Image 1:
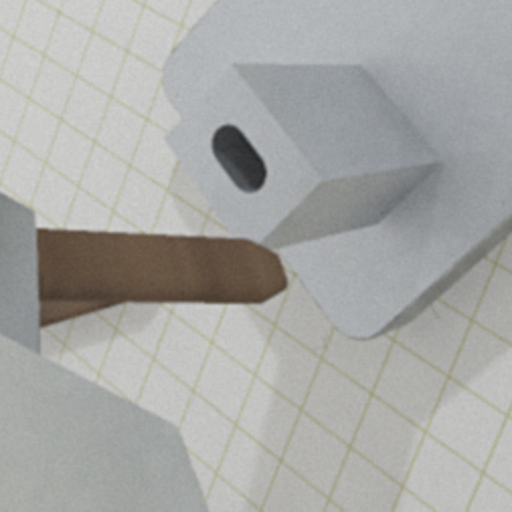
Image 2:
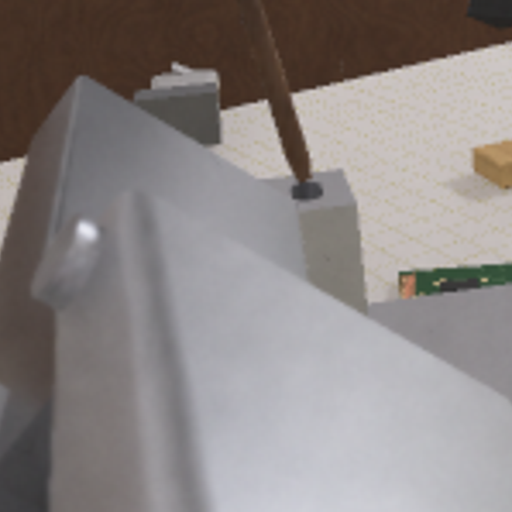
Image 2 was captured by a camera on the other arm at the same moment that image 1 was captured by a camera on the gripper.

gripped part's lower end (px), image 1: (278, 271)
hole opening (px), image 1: (238, 158)
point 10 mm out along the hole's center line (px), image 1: (197, 163)
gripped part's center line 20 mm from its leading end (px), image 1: (143, 267)
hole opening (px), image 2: (306, 191)
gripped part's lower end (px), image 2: (305, 181)
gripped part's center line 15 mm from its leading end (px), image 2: (278, 96)
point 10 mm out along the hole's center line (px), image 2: (301, 138)
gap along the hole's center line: 7.4 mm
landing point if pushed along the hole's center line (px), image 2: (309, 222)
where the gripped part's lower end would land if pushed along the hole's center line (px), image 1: (307, 263)

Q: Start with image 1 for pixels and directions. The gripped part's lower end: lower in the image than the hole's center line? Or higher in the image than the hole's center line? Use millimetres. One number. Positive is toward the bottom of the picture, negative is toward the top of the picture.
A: 14.9

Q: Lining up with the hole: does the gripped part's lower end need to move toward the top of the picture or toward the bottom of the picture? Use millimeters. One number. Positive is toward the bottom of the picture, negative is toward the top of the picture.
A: -14.9

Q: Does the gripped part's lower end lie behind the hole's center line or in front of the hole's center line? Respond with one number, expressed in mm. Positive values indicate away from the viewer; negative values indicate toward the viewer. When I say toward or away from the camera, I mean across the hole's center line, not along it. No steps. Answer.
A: -7.0

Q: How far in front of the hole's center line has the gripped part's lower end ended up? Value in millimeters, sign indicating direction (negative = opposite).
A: 7.0

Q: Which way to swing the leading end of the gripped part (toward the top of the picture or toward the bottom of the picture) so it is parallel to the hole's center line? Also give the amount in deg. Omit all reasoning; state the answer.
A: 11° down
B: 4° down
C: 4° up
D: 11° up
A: D

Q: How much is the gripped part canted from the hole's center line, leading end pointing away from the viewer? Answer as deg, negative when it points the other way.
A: -19

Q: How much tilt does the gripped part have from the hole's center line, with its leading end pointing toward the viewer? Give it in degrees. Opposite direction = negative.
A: 19

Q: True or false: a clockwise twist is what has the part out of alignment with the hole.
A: True

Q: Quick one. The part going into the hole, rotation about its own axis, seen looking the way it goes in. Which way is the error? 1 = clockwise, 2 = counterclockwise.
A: 1
